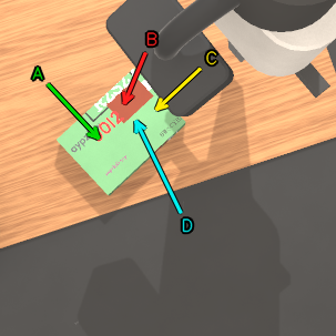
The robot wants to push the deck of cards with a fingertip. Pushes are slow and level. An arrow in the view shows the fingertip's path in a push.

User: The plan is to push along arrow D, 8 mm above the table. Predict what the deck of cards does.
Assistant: It slides, and turns counterclockwise by about 25° (seen from above).
